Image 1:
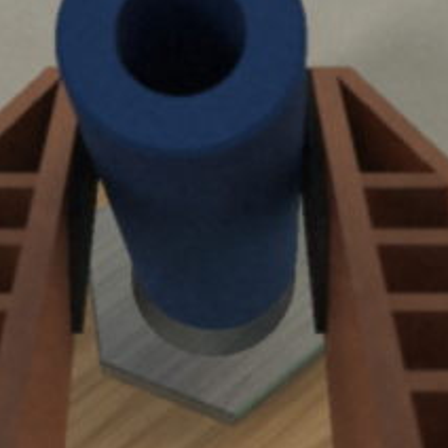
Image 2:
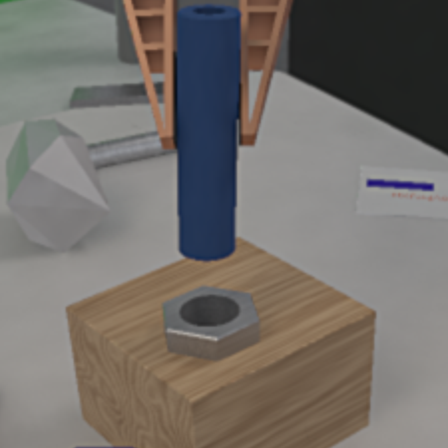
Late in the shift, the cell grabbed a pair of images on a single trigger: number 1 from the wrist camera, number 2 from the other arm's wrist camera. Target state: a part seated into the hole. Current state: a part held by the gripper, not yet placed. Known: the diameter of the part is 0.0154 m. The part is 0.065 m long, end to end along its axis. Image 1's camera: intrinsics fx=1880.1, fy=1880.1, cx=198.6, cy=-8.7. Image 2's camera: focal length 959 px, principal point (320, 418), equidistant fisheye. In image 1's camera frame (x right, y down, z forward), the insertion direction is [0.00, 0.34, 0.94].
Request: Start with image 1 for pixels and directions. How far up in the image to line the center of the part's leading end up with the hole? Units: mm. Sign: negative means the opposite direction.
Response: 1.3
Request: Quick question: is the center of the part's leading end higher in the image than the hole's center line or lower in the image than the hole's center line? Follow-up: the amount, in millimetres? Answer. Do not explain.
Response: lower, 1.3 mm
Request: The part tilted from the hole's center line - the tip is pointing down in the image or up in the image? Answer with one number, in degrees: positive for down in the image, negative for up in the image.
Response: -1
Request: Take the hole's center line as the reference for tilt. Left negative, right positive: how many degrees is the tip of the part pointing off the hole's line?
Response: 2°
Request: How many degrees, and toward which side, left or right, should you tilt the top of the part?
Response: 2 degrees, right
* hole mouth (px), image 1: (213, 273)
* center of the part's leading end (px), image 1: (214, 247)
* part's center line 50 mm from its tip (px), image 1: (190, 99)
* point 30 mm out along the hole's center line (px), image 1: (215, 205)
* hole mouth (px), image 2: (209, 310)
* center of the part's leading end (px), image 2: (206, 248)
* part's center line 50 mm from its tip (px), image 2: (208, 67)
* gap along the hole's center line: 18.8 mm
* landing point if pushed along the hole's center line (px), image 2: (209, 308)
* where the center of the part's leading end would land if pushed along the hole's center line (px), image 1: (213, 286)
